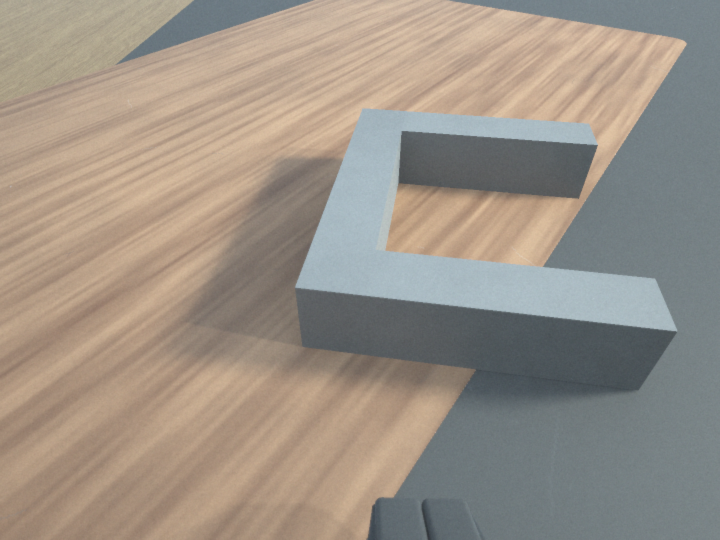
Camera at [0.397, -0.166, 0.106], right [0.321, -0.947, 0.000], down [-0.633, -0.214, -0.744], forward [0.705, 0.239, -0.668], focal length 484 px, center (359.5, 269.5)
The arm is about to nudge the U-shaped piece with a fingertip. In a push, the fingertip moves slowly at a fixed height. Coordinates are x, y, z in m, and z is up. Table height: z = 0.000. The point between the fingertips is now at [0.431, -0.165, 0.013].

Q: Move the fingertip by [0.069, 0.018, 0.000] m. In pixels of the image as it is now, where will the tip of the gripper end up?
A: [416, 270]

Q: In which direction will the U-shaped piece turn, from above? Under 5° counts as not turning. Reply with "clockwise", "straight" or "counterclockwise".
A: straight
